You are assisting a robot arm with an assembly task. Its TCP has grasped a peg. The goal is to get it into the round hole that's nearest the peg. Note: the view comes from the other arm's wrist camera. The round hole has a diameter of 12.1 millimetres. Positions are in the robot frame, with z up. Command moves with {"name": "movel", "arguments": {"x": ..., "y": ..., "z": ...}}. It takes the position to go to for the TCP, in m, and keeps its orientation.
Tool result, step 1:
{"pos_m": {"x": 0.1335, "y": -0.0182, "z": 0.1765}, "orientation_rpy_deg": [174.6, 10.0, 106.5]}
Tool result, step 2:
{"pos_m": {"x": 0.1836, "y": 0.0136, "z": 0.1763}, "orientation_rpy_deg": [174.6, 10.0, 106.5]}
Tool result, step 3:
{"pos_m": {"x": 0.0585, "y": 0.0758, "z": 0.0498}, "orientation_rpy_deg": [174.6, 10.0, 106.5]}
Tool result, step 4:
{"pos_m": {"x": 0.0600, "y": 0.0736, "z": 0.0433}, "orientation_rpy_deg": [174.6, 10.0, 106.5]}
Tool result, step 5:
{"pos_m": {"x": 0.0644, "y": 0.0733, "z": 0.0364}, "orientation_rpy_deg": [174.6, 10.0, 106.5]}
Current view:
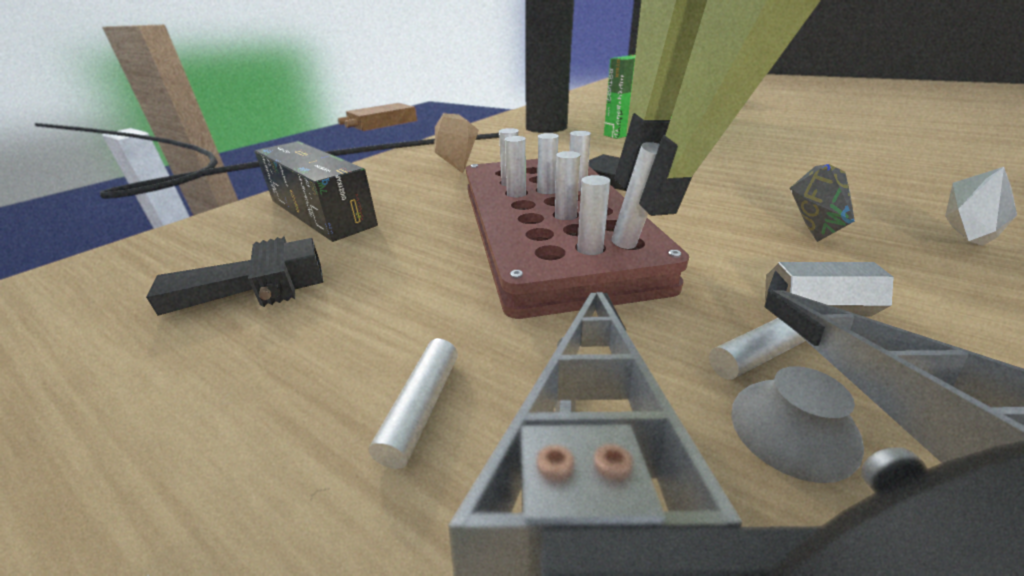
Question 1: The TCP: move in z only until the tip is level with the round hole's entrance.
{"name": "movel", "arguments": {"x": 0.0644, "y": 0.0733, "z": 0.0353}}
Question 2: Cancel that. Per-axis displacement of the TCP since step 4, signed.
{"x": 0.0044, "y": -0.0003, "z": -0.0069}
